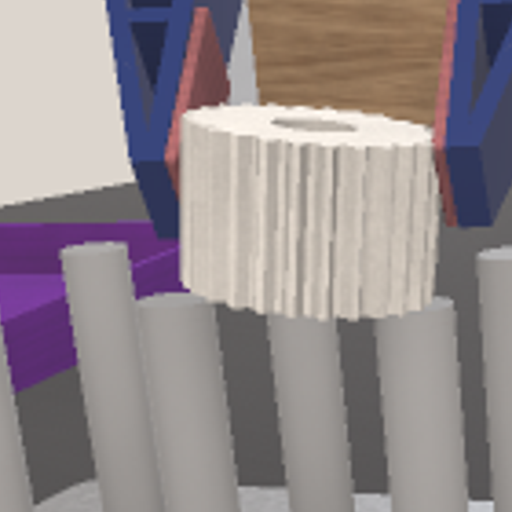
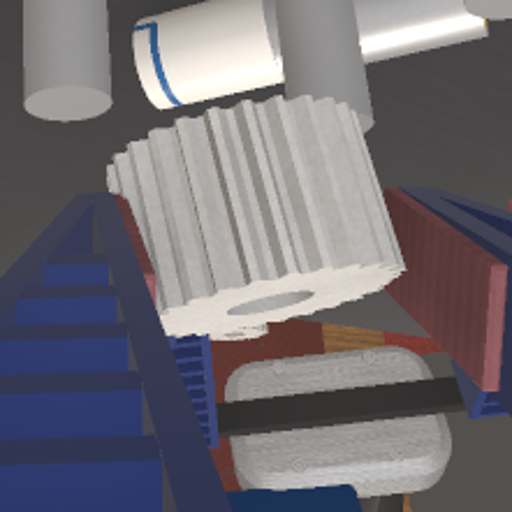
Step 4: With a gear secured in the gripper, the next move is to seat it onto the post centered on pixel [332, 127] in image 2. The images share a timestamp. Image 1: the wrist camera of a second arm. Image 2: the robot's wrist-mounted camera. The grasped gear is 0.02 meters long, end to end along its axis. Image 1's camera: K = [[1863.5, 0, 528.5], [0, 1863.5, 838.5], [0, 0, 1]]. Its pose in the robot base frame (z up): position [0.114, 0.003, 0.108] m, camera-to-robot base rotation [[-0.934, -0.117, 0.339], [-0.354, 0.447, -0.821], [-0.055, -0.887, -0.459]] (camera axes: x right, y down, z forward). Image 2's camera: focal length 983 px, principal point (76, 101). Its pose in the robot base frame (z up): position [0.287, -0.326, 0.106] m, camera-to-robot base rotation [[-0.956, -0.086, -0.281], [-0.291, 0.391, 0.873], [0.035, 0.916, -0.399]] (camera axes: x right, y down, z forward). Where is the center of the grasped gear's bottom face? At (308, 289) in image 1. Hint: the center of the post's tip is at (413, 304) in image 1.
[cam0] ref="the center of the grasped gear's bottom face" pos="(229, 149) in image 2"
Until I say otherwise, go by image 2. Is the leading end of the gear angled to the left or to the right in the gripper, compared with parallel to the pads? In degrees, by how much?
8 degrees left
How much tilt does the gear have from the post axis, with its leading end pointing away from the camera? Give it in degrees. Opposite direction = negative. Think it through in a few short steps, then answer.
If it were straight, the gear would be seen about 70° from end-on
It's seen about 72° from end-on
Its tail end leans 72 - 70 = 2° further from the camera, so its leading end points nearer to the camera
Answer: -2
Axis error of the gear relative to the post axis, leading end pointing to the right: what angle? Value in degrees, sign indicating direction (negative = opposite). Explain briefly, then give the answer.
Leading end at (229, 149)
20 mm back along its center line: (269, 301)
If it were straight, that would be at (246, 304)
The difference has a component of 23.7 px to the right
At about 8.37 px/mm, that's 23.7 / 8.37 = 2.8 mm
Its tail end leans asin(2.8 / 20) = 8° that way, so its leading end points to the left
Answer: -8
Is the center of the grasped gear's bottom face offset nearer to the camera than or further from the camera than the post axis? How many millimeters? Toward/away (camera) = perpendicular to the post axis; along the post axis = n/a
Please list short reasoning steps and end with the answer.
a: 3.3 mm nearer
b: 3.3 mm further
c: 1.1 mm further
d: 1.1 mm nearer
Image 2: leading end at (229, 149), post at (332, 127)
Image 1: leading end at (308, 289), post at (413, 304)
Let g be the gap along the axis, d the offset away from image 2's camera, and s the offset to the right in image 2
s ≈ -13.2 mm
In image 2 it looks 1.0 mm out along the axis: 0.94 g + 0.35 d + 0.02 s = 1.0
In image 1 it looks 2.9 mm out along the axis: 0.98 g - 0.19 d + 0.02 s = 2.9
Solving: g = 2.6 mm, d = -3.3 mm
Answer: a
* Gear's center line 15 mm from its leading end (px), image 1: (312, 168)
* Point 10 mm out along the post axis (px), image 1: (406, 225)
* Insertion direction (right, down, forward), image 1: [0.06, 0.89, 0.46]
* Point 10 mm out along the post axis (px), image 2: (343, 201)
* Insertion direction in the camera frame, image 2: [-0.03, -0.92, 0.40]
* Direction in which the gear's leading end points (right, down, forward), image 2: [-0.18, -0.90, 0.39]
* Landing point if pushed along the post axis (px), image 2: (228, 130)
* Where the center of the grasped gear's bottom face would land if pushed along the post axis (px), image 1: (310, 309)
